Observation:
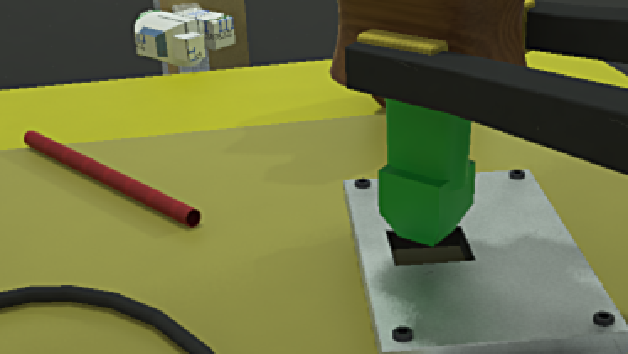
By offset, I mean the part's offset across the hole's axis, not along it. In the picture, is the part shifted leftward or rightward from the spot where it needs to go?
It's shifted leftward.
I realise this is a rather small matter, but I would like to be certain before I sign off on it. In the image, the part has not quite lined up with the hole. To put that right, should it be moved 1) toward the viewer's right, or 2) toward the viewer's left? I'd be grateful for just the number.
1
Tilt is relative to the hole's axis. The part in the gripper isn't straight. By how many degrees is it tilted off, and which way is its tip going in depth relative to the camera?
3°, tip away from the camera
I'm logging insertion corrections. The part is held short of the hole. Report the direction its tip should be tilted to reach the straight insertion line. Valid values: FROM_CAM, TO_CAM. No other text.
TO_CAM
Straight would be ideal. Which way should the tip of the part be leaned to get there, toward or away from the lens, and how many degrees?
Toward the lens, 3°
